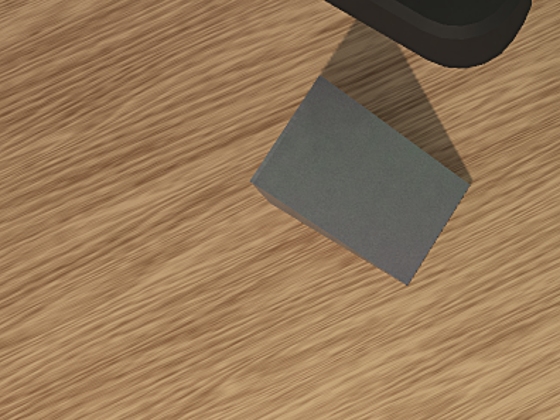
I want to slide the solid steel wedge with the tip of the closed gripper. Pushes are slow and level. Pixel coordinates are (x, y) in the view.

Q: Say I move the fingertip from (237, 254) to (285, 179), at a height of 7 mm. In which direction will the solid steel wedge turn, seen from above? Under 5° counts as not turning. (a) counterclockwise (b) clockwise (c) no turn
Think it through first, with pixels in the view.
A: In the view, it goes mostly up.
The center of mass is at (346, 175). Projected to the push's height, it's at (348, 179).
The push's line passes left of the center of mass.
Pushing up, left of the center of mass, turns it clockwise.
Answer: b
